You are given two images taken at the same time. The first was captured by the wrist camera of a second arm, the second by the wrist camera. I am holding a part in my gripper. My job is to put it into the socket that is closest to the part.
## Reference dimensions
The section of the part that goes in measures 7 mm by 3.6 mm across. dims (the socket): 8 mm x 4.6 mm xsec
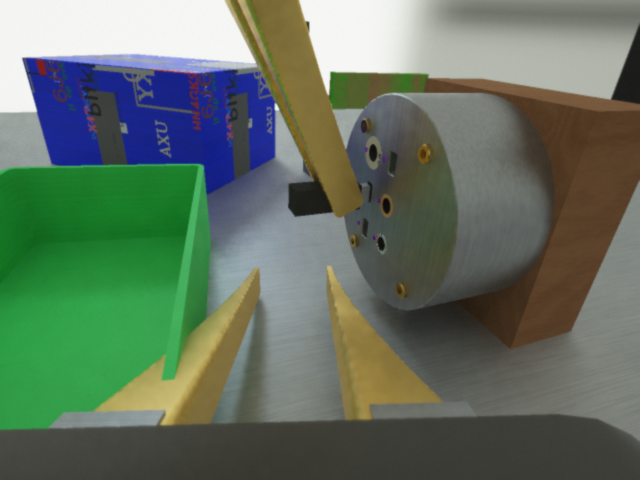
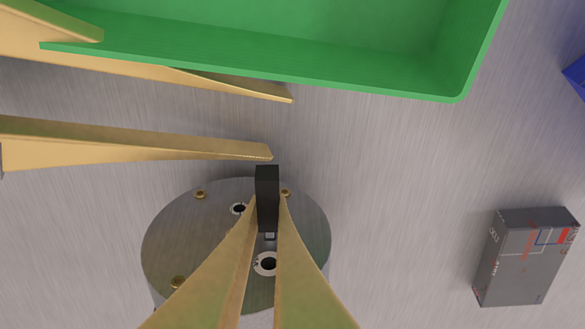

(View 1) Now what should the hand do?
It's lined up and straight, so slide it straight in.
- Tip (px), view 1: [367, 192]
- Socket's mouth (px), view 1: [368, 192]
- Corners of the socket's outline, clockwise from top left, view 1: [367, 181], [372, 185], [370, 203], [365, 199]
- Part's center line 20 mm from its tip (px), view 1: [322, 196]
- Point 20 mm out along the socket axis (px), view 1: [323, 196]
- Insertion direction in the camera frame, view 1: [0.93, -0.13, 0.34]
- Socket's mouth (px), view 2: [270, 233]
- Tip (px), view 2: [270, 232]
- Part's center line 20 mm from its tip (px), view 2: [268, 197]
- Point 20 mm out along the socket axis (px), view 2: [268, 198]
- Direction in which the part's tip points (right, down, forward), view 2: [0.00, 0.81, 0.59]
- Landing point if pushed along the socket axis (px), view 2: [270, 233]
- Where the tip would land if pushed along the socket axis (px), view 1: [368, 192]
